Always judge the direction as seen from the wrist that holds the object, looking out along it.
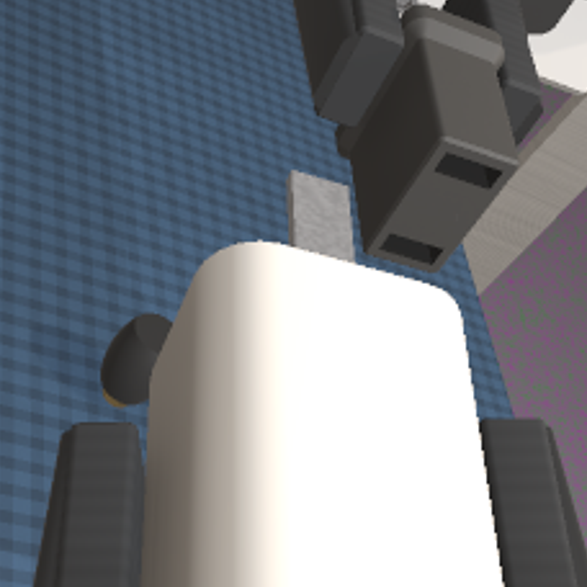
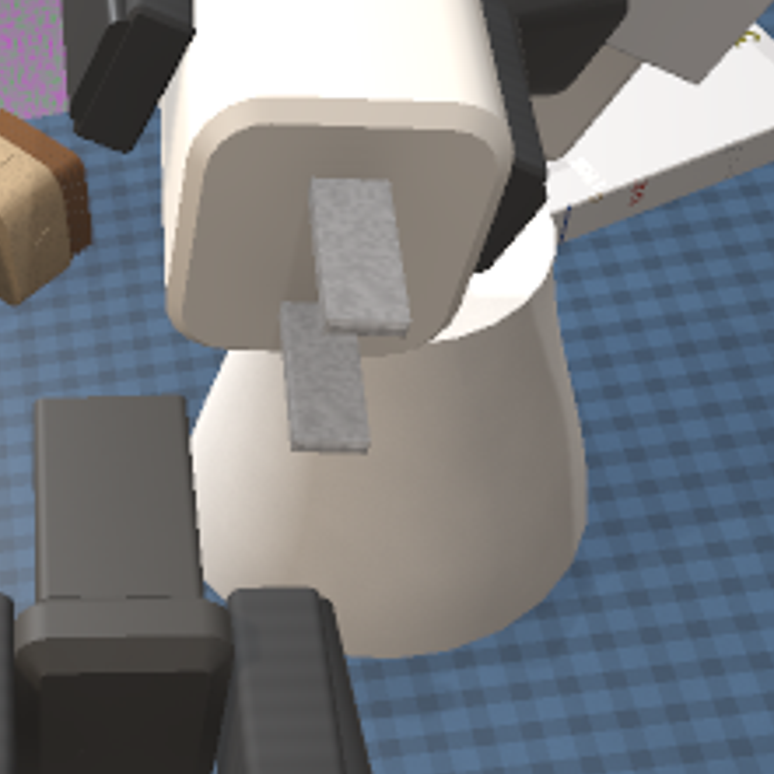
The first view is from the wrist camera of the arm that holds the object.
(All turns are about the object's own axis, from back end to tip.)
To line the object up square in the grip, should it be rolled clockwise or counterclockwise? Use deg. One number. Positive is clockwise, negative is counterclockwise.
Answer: -20
